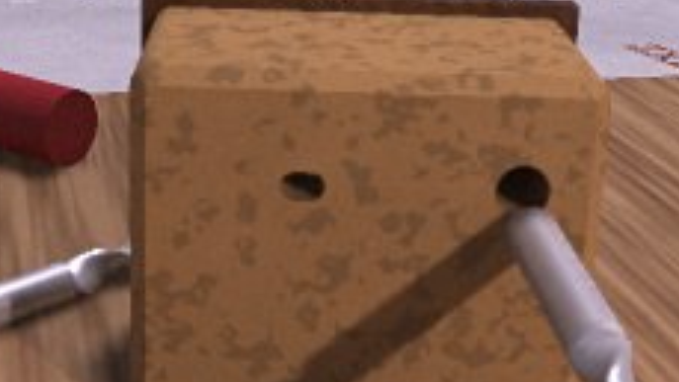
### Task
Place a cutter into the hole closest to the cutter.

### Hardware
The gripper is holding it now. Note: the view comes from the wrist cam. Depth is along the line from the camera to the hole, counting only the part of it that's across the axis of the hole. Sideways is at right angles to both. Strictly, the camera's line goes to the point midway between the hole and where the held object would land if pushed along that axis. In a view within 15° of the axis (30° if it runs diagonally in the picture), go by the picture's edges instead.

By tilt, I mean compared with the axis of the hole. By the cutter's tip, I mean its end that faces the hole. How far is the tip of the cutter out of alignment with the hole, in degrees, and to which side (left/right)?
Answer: 2.7 degrees, left

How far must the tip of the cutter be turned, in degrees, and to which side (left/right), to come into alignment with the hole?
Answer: 2.7 degrees, right

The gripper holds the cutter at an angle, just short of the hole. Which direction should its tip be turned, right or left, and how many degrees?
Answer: Right, 2.7 degrees

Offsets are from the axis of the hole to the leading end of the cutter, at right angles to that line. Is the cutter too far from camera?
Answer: Yes
